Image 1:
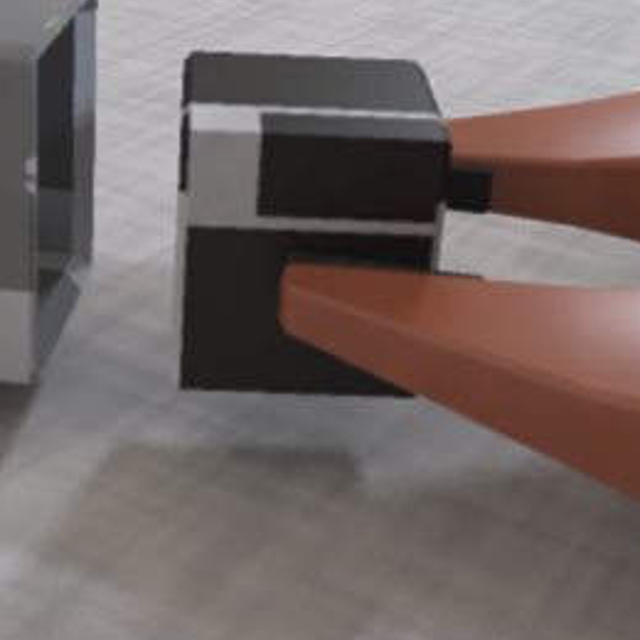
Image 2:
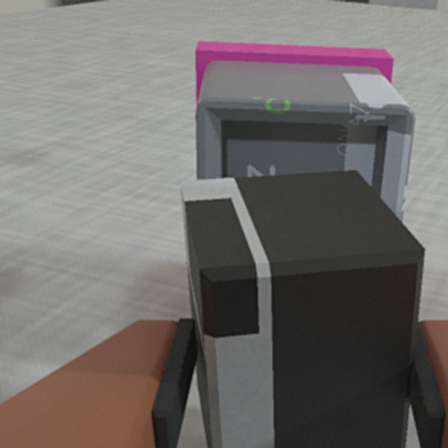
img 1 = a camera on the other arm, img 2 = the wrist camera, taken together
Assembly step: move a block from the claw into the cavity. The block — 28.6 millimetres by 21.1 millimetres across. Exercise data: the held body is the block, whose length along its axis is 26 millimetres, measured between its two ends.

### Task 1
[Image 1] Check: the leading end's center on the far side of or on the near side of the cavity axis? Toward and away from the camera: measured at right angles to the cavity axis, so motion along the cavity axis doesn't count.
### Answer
near side
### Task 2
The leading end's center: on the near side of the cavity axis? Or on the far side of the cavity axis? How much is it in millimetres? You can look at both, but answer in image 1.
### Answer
3.6 mm to the near side
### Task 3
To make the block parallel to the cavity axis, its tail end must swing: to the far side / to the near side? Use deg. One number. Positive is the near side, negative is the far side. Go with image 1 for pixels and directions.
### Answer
+8
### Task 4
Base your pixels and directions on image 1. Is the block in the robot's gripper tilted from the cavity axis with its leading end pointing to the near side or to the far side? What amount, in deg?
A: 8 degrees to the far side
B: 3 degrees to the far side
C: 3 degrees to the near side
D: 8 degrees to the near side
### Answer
D
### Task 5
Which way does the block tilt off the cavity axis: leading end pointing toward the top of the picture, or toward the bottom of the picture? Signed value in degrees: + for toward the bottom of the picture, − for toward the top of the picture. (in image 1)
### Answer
+3
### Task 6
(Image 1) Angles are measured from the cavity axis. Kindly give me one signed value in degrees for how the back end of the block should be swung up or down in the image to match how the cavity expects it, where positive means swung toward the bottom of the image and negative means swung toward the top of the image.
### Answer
+3°
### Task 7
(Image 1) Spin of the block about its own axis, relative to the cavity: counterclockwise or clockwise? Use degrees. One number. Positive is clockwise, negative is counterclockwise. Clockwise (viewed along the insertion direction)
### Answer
-3
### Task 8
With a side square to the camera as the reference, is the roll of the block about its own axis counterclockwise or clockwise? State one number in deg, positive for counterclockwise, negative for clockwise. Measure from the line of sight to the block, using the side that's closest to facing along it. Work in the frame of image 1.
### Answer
+27
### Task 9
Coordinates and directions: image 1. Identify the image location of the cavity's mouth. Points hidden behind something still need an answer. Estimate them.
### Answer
(68,173)
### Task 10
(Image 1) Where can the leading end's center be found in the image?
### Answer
(176,214)
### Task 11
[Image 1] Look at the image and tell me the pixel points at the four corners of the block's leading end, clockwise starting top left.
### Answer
(183,61), (173,282), (169,376), (179,134)
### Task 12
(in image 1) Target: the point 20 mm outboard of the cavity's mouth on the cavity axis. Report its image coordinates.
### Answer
(253,190)
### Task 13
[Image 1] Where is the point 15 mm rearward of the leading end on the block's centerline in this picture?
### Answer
(320,220)
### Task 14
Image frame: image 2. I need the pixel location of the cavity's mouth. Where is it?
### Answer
(300,233)
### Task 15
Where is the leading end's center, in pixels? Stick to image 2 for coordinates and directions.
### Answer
(270,280)
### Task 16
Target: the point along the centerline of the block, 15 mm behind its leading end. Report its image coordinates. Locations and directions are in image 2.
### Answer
(293,339)
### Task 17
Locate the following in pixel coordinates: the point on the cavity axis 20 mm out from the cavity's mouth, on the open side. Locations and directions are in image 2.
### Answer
(311,296)
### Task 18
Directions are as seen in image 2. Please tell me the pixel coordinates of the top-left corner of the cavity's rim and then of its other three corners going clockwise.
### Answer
(220,123), (391,129), (368,326), (220,324)
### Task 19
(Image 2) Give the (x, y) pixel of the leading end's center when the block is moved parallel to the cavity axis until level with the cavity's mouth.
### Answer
(268,242)
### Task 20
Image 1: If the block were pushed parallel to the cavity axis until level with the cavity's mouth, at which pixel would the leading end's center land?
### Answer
(57,203)
